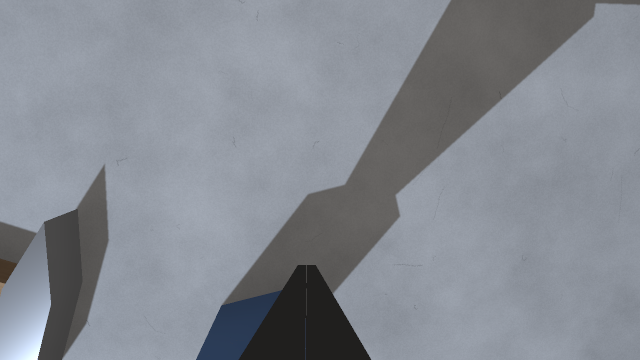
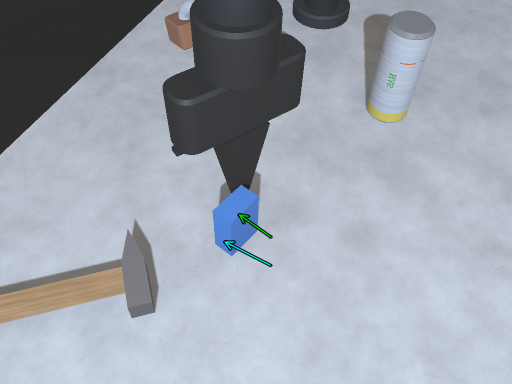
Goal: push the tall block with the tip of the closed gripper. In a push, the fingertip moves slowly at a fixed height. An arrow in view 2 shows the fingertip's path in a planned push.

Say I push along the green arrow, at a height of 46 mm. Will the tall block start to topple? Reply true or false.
true

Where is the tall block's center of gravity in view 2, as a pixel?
(236, 221)
